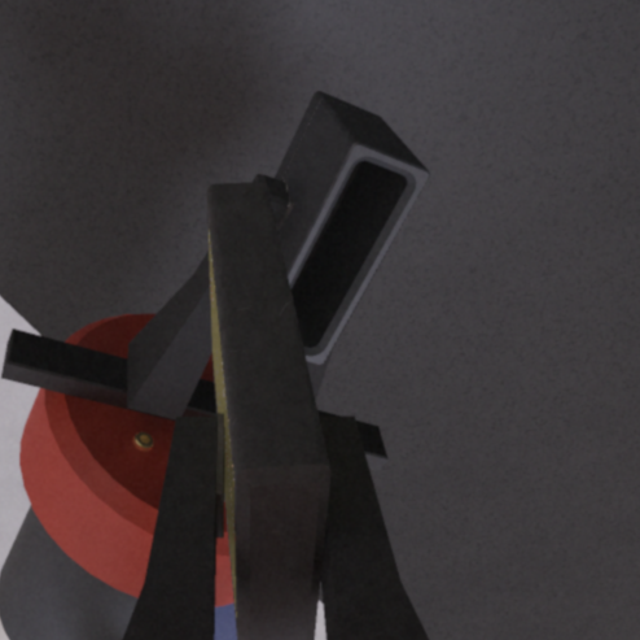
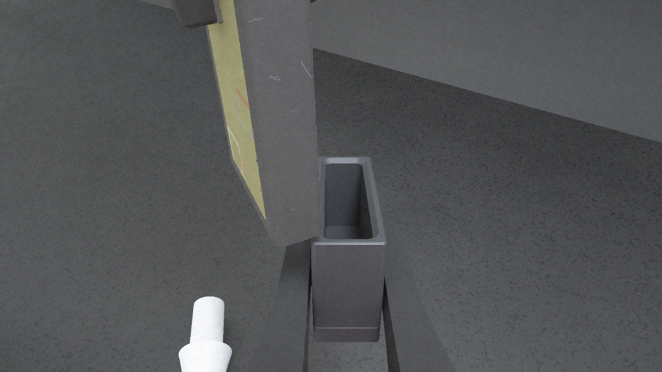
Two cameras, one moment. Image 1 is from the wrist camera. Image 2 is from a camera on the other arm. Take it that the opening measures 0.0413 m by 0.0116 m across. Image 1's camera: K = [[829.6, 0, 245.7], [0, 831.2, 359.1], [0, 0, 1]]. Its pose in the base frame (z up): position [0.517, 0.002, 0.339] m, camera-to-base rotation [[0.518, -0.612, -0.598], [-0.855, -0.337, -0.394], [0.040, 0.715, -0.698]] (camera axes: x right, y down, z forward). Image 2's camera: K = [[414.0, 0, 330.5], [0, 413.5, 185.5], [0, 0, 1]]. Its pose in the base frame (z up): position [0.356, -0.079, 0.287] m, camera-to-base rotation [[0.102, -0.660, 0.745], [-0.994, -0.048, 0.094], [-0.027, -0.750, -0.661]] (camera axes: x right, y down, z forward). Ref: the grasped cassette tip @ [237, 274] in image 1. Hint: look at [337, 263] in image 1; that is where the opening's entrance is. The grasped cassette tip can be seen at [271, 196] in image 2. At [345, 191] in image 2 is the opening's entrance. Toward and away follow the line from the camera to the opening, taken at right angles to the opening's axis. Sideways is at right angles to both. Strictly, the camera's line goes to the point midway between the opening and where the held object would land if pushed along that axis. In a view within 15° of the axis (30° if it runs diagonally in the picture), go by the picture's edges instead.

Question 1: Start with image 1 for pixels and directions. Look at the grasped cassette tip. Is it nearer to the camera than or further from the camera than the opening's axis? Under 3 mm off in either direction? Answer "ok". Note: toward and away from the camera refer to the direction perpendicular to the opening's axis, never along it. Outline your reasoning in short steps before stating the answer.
Image 1: tip at [237, 274], opening at [337, 263]
Image 2: tip at [271, 196], opening at [345, 191]
Let g be the gap along the axis, d the offset away from image 1's camera, and s the offset to the right in image 1
s ≈ -18.8 mm
In image 1 it looks -7.2 mm out along the axis: 0.53 g + 0.84 d + 0.09 s = -7.2
In image 2 it looks -1.6 mm out along the axis: 0.87 g - 0.33 d + 0.36 s = -1.6
Solving: g = 2.8 mm, d = -8.3 mm
Answer: nearer
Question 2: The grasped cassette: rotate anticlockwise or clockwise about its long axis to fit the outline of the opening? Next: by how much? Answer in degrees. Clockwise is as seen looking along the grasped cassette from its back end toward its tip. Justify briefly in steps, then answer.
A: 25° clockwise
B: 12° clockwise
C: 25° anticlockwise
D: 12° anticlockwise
Across its tip, its midline runs from [216, 275] to [258, 273]
Matched to the opening, that would run from [218, 268] to [256, 280]
So it's rolled about 25° anticlockwise
Answer: A
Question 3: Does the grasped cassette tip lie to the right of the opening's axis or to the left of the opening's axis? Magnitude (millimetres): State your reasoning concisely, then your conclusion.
Tip at [237, 274], opening at [337, 263]
Gap along the axis ≈ 2.9 mm
Pushed straight in, it lands at [235, 267]
Its miss has a component of 95.6 px to the left
Scale that way ≈ 5.09 px/mm
Offset = 95.6 / 5.09 = 18.8 mm
Answer: left, 18.8 mm
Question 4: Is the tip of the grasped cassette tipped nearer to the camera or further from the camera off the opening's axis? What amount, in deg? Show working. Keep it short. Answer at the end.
Tip at [237, 274]
50 mm back along its center line: [264, 467]
If it were straight, that would be at [289, 441]
The difference has a component of 16.4 px further from the camera
At about 5.16 px/mm, that's 16.4 / 5.16 = 3.2 mm
Its back end leans asin(3.2 / 50) = 4° that way, so its tip points nearer to the camera
Answer: nearer, 4°
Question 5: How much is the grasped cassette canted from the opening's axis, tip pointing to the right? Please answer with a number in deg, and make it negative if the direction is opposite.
6
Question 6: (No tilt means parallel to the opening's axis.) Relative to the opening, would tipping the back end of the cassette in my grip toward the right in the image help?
Yes
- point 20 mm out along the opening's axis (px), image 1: [364, 315]
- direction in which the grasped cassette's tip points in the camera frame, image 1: [-0.09, -0.64, 0.76]
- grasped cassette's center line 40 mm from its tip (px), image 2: [249, 34]
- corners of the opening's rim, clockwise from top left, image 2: [325, 159], [362, 159], [374, 235], [323, 235]
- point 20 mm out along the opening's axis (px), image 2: [347, 121]
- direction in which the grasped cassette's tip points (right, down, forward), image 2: [0.02, 0.82, 0.58]
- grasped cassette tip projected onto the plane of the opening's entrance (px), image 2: [272, 206]
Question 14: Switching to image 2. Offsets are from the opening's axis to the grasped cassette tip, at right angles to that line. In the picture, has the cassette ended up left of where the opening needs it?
Yes
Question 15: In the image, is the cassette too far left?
Yes
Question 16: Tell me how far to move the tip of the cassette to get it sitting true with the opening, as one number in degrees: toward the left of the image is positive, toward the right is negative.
2°
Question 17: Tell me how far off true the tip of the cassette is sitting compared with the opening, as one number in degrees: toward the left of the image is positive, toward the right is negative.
-2°
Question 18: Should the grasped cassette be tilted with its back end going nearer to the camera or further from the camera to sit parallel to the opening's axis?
further
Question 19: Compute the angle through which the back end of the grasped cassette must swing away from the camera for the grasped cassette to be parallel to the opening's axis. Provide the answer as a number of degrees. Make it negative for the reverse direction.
7
